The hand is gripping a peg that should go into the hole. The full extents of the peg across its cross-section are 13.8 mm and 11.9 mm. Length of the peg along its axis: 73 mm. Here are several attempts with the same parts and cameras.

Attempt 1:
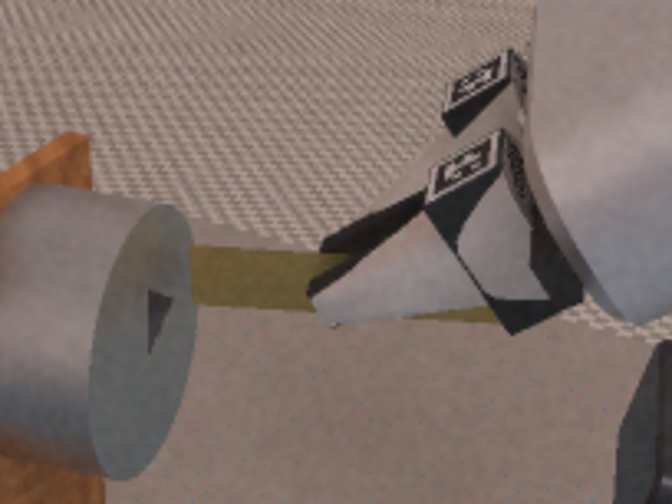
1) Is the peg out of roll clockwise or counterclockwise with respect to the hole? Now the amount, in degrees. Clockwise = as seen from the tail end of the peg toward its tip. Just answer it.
Clockwise, 3°
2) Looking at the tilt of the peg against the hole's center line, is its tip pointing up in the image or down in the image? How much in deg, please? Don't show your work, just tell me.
Down, 7°
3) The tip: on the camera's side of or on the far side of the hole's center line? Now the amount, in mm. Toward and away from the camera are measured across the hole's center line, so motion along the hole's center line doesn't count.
Far side, 6.9 mm
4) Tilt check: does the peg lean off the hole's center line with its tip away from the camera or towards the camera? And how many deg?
Towards, 5°
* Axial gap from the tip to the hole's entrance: 4.0 mm

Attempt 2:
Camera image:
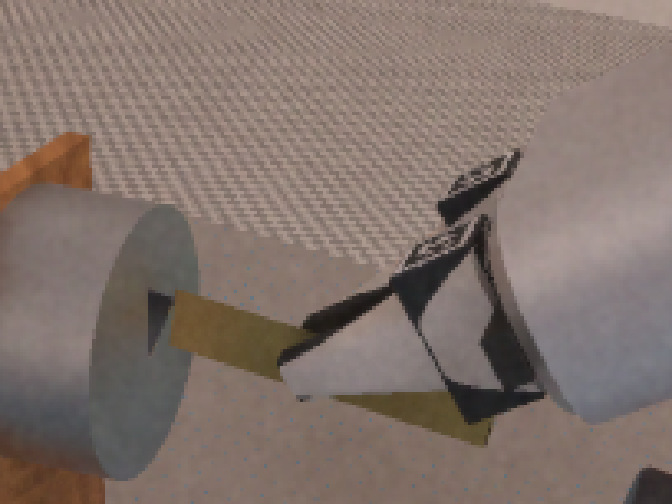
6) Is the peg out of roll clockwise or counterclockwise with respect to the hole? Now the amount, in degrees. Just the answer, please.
Clockwise, 2°
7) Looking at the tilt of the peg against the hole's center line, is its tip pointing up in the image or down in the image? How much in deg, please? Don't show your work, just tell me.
Up, 7°
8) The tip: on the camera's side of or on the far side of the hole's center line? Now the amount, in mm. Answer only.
Far side, 4.0 mm
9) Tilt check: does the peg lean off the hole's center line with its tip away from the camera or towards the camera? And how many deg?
Away, 1°
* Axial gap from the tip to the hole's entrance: 3.3 mm

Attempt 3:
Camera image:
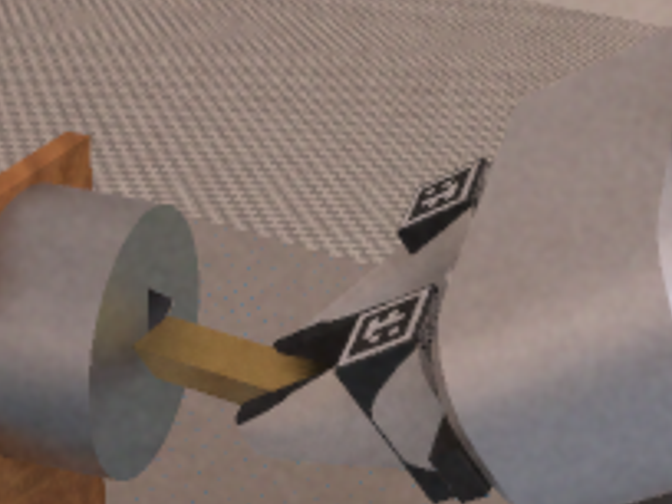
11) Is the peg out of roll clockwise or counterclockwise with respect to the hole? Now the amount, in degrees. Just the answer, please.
Counterclockwise, 36°
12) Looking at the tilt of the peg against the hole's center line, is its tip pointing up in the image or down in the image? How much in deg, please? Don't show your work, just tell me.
Up, 6°
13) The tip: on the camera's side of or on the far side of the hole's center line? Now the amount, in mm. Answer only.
Camera's side, 5.1 mm
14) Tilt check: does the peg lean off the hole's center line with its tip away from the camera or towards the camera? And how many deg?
Away, 10°
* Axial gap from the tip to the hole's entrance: 1.5 mm

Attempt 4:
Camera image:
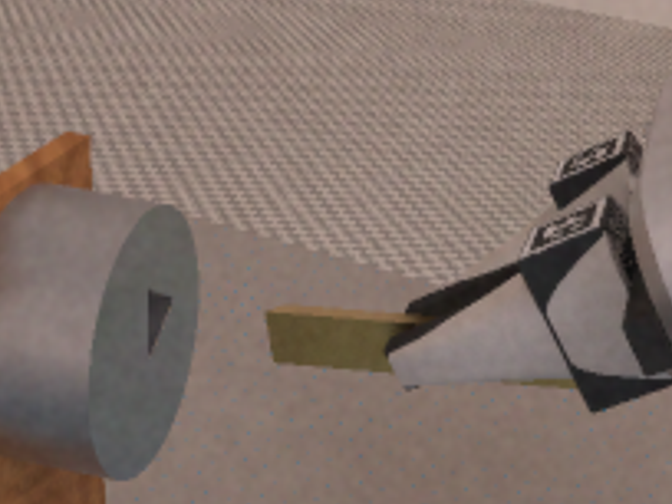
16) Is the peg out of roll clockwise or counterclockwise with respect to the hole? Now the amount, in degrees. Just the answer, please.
Counterclockwise, 13°
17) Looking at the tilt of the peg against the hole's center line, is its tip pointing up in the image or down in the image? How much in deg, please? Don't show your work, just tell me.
Down, 6°
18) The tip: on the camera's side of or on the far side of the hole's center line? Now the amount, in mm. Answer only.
Far side, 1.1 mm
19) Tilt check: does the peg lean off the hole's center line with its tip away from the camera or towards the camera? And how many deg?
Away, 3°
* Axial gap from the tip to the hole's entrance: 25.4 mm
